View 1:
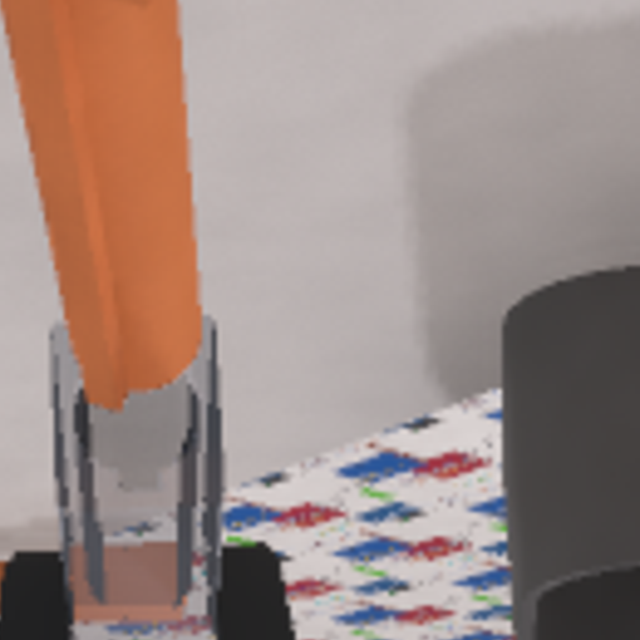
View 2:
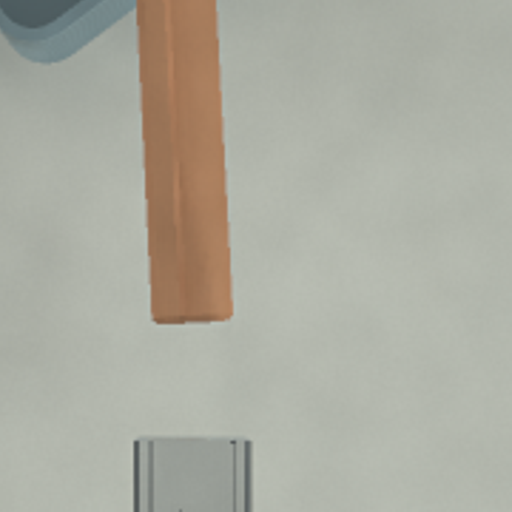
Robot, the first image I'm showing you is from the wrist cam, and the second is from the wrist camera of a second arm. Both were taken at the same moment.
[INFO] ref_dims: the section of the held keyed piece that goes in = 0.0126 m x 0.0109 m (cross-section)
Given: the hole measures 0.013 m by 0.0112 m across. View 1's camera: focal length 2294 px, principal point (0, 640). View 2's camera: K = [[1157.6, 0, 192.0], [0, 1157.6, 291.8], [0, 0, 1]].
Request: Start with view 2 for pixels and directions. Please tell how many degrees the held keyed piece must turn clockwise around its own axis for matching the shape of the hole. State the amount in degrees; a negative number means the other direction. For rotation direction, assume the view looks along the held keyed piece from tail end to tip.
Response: -24
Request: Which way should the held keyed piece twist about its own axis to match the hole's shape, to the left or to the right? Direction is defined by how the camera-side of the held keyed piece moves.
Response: Right
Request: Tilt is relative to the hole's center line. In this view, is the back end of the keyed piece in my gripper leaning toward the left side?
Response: Yes
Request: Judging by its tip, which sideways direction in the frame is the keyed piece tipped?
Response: Right
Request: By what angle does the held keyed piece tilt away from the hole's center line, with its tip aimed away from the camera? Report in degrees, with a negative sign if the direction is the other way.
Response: +1
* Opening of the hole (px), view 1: (136, 411)
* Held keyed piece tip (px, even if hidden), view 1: (136, 333)
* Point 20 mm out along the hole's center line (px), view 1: (134, 310)
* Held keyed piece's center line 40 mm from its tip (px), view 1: (100, 80)
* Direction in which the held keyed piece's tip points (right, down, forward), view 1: [0.11, 0.29, 0.95]
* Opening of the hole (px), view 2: (192, 438)
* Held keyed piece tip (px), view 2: (192, 321)
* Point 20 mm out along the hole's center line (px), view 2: (192, 287)
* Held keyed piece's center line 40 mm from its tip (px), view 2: (177, 27)
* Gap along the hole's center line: 15.5 mm
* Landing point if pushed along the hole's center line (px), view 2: (192, 438)
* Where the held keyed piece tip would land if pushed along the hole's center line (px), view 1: (137, 410)
